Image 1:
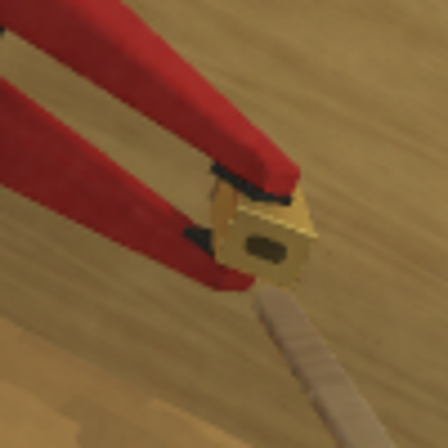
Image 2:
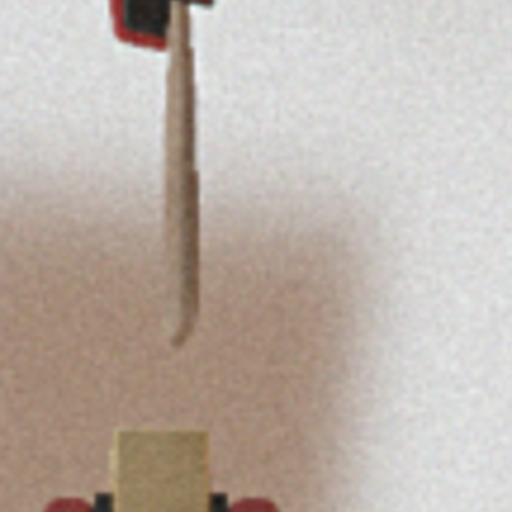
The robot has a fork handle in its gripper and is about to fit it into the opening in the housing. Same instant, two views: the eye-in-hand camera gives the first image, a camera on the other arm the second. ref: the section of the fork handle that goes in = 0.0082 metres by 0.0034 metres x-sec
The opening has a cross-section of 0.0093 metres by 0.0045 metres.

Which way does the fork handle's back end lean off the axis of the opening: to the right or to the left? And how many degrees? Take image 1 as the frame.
11° right

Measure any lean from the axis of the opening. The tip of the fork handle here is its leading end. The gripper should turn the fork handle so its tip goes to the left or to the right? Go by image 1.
So the tip goes to the right.

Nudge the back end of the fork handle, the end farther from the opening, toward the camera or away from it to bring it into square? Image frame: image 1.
Toward the camera

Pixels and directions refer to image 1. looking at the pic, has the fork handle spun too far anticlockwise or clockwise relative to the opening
anticlockwise

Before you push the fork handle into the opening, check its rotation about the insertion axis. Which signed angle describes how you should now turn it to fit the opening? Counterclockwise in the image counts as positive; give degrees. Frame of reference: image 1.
-25°
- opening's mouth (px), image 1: (265, 248)
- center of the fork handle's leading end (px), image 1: (267, 294)
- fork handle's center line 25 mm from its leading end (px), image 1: (306, 353)
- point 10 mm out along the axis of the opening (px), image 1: (268, 264)
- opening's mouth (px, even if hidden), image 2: (161, 458)
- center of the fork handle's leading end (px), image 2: (181, 336)
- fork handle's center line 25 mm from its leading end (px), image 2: (180, 222)
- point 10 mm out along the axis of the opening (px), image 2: (161, 394)
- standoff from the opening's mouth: 19.7 mm
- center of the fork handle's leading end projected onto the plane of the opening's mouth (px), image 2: (182, 459)
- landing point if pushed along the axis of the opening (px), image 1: (261, 261)

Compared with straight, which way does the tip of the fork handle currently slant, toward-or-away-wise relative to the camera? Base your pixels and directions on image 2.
Toward the camera

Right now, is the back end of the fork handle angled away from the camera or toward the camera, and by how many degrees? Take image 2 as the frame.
Away from the camera, 13 degrees
